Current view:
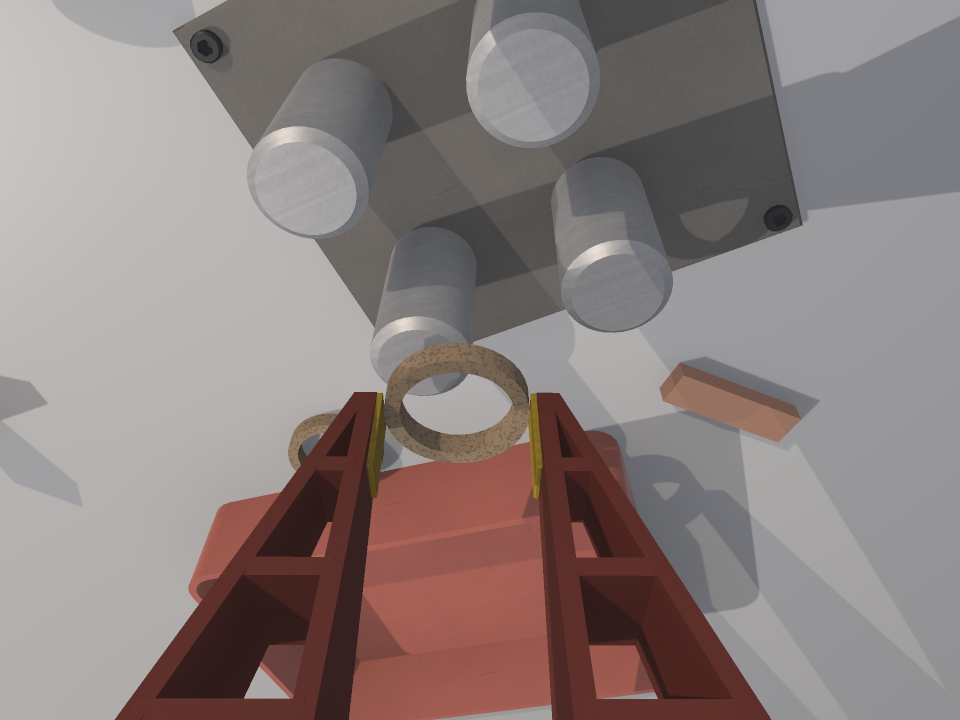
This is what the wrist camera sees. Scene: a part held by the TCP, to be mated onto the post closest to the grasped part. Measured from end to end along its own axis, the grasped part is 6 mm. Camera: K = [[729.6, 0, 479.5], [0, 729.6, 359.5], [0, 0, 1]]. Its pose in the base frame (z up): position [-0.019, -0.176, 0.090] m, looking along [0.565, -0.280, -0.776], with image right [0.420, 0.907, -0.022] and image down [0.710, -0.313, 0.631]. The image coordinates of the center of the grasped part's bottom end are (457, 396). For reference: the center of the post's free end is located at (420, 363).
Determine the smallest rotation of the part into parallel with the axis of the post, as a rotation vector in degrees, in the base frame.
[0, -3, 0]
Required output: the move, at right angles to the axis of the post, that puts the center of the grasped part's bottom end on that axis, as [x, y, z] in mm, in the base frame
[-6.4, -6.3, 0.0]
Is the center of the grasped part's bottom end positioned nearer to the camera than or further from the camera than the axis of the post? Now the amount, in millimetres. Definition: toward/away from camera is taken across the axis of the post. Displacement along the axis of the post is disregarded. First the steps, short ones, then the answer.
Leading end at (457, 396), post at (420, 363)
Gap along the axis ≈ 6.8 mm
Pushed straight on, it lands at (459, 375)
Its miss has a component of 7.8 px further from the camera
Scale that way ≈ 3.51 px/mm
Offset = 7.8 / 3.51 = 2.2 mm
So: Further, 2.2 mm
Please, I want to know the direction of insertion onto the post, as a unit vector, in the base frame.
[0.00, 0.00, -1.00]
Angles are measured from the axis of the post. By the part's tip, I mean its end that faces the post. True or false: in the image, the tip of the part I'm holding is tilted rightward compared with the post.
False
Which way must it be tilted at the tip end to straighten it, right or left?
right
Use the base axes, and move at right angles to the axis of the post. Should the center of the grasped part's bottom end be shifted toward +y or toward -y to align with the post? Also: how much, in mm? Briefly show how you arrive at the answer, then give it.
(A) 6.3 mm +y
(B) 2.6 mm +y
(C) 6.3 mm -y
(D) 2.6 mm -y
Move to the right ≈ -8.7 mm, along [0.52, 0.85, 0.00]
Move further from the camera ≈ -2.2 mm, along [0.85, -0.52, 0.00]
y: -8.7 × 0.85 + -2.2 × -0.52 = -6.3 mm
So: C
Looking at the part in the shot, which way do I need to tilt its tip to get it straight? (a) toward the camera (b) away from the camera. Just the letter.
b
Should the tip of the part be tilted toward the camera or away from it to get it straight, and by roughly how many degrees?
Away from the camera, 2°
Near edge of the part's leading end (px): (464, 342)
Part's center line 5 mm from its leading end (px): (457, 413)
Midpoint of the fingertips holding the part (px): (457, 408)
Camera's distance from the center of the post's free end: 15.9 cm
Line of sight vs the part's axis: 44°
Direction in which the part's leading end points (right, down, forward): [0.00, -0.66, 0.75]
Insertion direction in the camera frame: [0.02, -0.63, 0.78]
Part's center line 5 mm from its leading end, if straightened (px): (456, 412)
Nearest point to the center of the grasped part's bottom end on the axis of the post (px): (417, 384)
